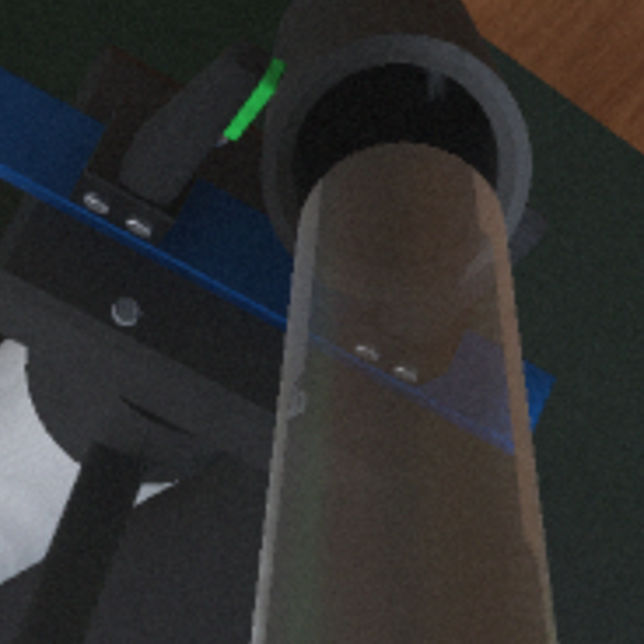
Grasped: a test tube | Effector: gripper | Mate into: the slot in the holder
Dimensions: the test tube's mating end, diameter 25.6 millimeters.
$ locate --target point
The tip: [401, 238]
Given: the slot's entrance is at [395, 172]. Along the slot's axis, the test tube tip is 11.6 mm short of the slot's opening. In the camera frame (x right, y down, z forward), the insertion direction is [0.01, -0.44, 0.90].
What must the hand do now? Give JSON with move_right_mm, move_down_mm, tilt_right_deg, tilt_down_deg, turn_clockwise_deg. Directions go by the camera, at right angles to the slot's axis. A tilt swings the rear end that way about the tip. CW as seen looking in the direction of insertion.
{"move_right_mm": -0.3, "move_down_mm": -5.2, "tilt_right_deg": 2, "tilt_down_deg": -9, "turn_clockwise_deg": 0}
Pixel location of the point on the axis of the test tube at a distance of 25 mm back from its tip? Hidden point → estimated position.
[401, 334]
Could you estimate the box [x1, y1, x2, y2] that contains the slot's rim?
[292, 66, 500, 273]
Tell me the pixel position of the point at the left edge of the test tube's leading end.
[308, 236]
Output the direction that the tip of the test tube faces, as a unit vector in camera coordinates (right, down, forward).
[0.06, -0.58, 0.81]
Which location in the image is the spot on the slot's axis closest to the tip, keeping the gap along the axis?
[400, 196]
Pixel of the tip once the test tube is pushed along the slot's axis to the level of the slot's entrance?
[396, 212]
